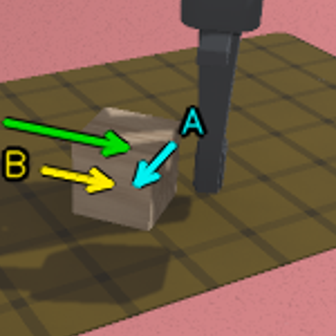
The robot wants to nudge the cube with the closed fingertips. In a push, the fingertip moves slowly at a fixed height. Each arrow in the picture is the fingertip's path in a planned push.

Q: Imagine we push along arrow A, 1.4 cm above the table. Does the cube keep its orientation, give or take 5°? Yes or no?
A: No
